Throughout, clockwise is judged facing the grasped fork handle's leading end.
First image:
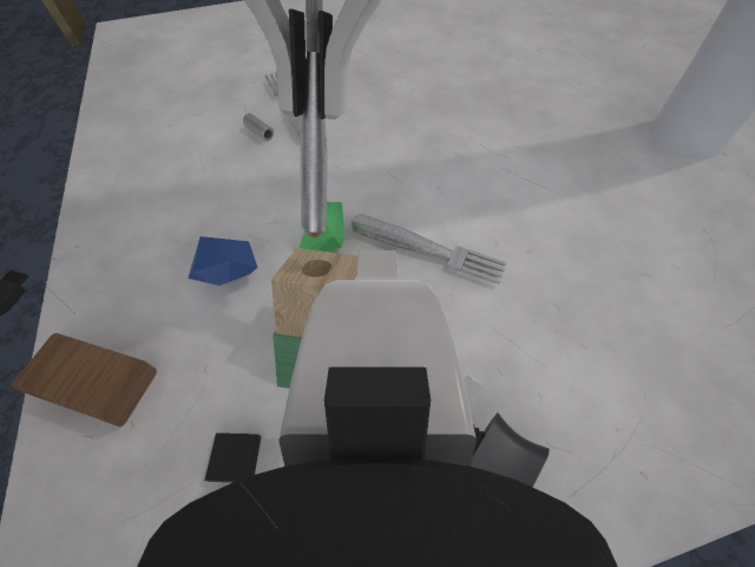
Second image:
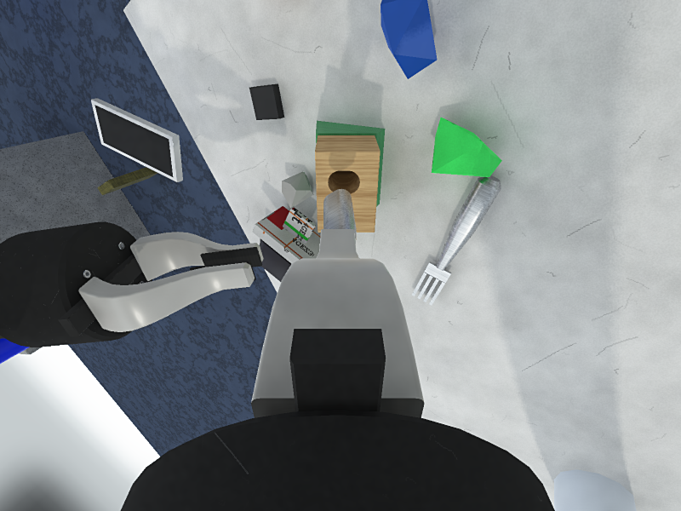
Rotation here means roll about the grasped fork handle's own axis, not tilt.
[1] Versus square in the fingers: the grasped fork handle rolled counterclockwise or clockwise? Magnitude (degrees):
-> 31 degrees clockwise
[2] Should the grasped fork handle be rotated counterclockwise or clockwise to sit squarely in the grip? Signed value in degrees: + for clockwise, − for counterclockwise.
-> -31
